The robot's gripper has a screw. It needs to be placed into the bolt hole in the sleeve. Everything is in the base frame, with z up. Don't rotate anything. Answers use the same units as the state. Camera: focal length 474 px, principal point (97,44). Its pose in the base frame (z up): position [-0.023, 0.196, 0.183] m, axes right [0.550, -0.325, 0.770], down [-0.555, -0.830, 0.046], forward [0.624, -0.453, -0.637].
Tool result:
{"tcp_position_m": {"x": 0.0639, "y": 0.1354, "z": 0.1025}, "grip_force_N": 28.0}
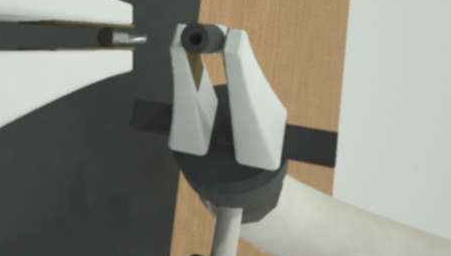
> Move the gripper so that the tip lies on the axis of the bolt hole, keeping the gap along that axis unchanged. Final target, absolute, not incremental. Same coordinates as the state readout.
{"x": 0.0647, "y": 0.1356, "z": 0.1094}
